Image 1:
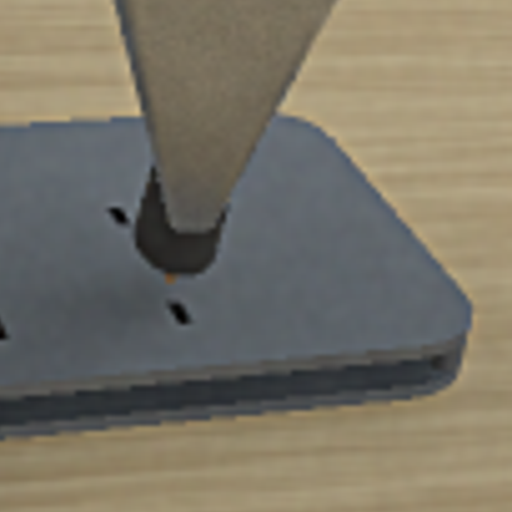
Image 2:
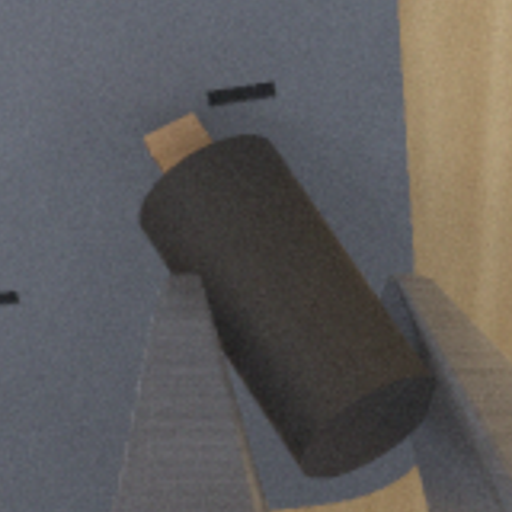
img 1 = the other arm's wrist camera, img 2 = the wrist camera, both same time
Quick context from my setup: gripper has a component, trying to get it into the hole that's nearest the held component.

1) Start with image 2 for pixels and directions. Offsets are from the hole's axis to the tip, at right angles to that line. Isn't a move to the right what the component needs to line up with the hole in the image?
Yes
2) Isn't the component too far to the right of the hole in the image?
No
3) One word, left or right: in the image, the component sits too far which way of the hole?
left
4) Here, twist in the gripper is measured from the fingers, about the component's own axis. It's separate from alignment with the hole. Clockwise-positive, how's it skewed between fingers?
-16°
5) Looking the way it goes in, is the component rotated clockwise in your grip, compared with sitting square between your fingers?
No
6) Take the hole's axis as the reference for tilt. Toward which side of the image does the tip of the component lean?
Left
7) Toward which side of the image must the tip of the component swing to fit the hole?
Right
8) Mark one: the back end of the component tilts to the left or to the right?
right
